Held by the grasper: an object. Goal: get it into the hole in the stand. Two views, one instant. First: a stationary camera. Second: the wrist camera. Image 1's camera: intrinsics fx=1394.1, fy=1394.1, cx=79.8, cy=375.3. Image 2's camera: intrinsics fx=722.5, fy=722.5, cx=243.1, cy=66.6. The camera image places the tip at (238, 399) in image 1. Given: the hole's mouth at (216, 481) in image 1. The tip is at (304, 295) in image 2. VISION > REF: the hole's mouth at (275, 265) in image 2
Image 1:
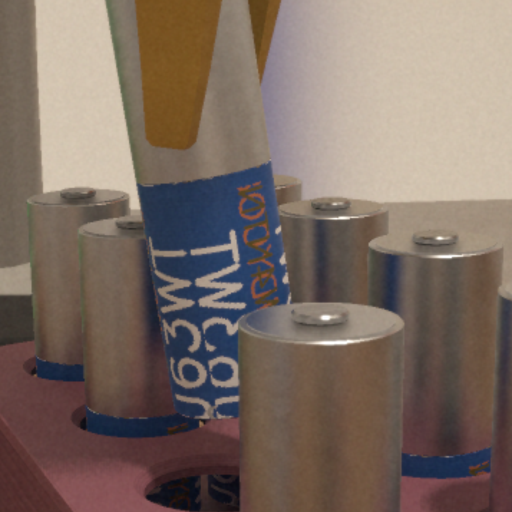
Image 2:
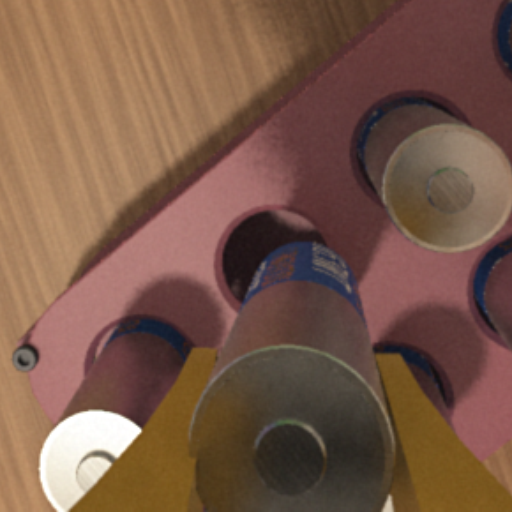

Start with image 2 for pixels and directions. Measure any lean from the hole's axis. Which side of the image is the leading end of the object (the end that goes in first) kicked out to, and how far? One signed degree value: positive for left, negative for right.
-2°
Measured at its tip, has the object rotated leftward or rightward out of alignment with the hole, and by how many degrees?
Rightward, 2°
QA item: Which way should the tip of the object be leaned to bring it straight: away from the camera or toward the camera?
The tip should be leaned 8° toward the camera.
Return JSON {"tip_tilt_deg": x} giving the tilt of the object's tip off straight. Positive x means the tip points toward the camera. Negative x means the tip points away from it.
{"tip_tilt_deg": -8}
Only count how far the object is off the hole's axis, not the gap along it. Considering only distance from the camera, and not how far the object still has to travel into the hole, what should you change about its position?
Move it closer to the camera
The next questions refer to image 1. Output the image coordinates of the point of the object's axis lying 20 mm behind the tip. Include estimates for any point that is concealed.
(220, 279)
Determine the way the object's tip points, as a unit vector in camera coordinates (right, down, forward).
[0.18, 0.95, 0.25]
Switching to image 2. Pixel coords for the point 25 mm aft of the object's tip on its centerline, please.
(301, 330)
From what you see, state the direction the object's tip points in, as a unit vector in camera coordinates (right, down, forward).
[0.11, 0.09, 0.99]
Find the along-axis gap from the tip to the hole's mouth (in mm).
12.1
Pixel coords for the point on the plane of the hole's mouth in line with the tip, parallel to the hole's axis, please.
(304, 275)
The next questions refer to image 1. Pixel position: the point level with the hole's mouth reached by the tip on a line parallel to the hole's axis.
(239, 470)
